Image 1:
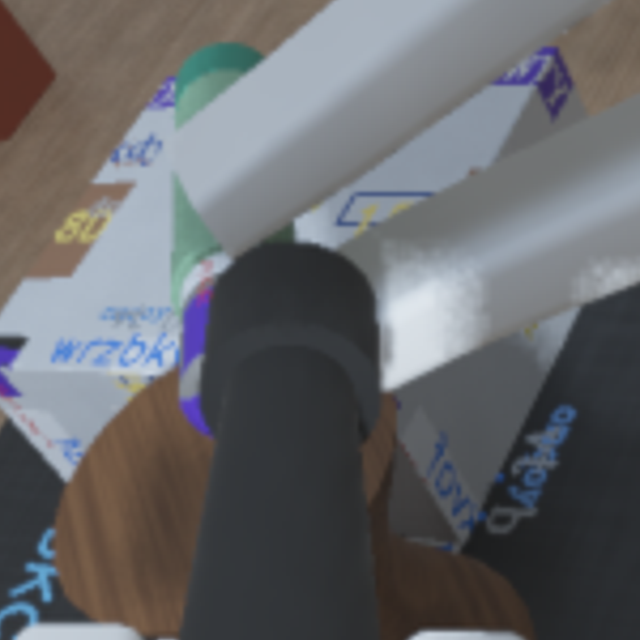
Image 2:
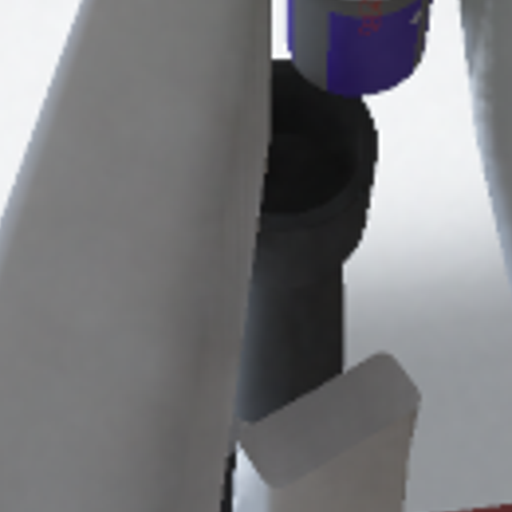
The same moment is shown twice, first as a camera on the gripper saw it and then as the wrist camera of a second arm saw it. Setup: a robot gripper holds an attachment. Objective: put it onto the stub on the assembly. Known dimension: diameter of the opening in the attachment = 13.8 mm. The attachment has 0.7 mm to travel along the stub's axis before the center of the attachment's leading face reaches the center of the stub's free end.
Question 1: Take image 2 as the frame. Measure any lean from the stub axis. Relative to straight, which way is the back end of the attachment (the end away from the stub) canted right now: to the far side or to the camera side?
Far side
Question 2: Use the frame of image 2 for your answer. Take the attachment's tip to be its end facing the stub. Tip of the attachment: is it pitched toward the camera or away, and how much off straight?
Toward, 4°
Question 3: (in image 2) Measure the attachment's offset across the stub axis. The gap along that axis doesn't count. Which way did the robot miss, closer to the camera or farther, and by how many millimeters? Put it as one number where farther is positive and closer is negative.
-10.3 mm
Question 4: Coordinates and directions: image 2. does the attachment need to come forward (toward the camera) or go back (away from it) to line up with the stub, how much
back, 10.3 mm
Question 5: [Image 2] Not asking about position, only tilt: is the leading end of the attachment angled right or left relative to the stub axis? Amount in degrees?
1 degree right
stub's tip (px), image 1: [240, 398]
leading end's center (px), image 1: [293, 312]
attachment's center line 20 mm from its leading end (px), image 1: [288, 428]
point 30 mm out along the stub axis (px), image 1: [248, 584]
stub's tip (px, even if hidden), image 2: [355, 41]
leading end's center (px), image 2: [283, 142]
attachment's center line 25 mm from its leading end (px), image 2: [280, 241]
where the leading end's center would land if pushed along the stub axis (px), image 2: [282, 138]
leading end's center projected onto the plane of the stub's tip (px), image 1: [292, 308]
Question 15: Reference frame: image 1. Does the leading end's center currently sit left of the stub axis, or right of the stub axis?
right
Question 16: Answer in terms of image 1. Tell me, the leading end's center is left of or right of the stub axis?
right
